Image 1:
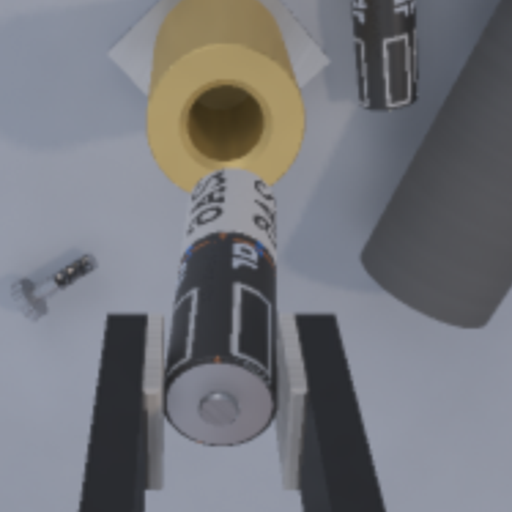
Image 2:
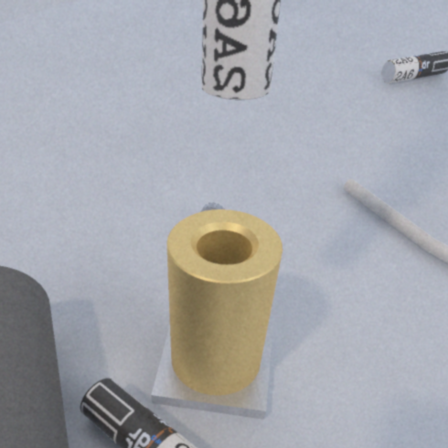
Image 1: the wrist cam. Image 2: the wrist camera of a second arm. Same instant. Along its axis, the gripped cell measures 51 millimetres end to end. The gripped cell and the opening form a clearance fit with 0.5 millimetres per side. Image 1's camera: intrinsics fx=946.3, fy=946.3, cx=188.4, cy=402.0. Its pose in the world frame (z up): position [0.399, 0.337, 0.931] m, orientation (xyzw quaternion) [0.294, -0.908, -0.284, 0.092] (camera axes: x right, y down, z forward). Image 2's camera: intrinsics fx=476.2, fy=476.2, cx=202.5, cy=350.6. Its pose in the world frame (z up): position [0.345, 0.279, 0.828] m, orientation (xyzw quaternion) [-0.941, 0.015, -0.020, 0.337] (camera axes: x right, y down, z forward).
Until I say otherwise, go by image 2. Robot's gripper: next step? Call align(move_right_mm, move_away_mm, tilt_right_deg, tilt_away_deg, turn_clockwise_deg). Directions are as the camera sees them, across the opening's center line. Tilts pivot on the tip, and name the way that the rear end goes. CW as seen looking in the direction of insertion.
align(0.1, -0.5, 1, -6, 0)
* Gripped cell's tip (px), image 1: (231, 207)
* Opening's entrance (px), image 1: (225, 126)
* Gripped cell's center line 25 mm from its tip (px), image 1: (226, 292)
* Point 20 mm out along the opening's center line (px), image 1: (229, 163)
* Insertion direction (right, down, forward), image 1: [0.00, -0.57, 0.82]
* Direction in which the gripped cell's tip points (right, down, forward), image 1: [0.07, -0.64, 0.77]
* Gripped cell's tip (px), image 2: (235, 90)
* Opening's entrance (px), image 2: (224, 242)
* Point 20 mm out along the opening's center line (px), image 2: (230, 173)
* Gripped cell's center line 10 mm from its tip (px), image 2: (239, 33)
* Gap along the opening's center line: 39 mm
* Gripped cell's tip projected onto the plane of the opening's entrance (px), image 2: (224, 241)
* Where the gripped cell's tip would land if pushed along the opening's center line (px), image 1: (224, 128)
